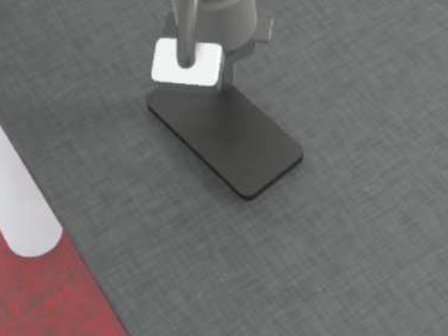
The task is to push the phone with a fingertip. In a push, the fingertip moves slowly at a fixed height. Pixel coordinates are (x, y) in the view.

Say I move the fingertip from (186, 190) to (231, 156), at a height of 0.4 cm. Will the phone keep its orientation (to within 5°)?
No
